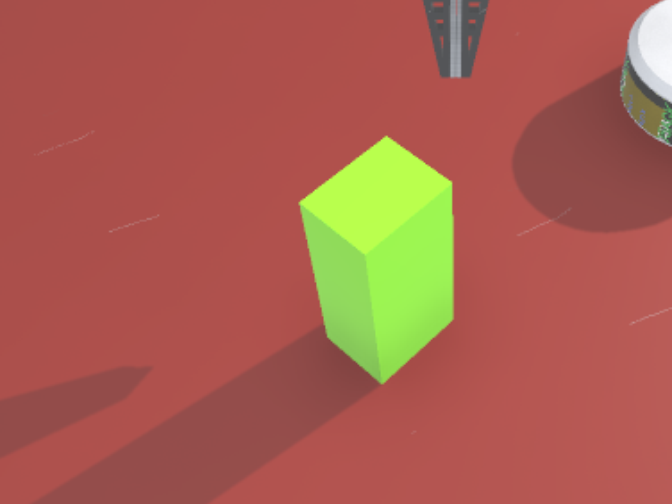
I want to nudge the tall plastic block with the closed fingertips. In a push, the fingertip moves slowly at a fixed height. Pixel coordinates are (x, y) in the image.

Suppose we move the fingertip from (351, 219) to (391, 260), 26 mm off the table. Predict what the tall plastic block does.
It slides, and turns clockwise by about 20° (seen from above).
